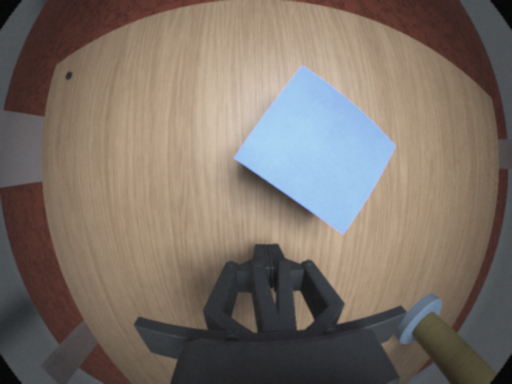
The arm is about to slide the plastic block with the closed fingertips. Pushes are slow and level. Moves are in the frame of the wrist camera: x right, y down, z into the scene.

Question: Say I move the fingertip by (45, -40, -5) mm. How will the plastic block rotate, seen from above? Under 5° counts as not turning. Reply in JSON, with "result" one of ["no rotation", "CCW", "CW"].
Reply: {"result": "CCW"}

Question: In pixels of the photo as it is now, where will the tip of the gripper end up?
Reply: (328, 199)

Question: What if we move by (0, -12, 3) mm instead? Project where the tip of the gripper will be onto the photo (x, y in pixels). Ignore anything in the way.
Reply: (266, 237)

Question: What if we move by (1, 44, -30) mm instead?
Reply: (269, 325)

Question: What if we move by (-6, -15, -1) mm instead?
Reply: (258, 234)
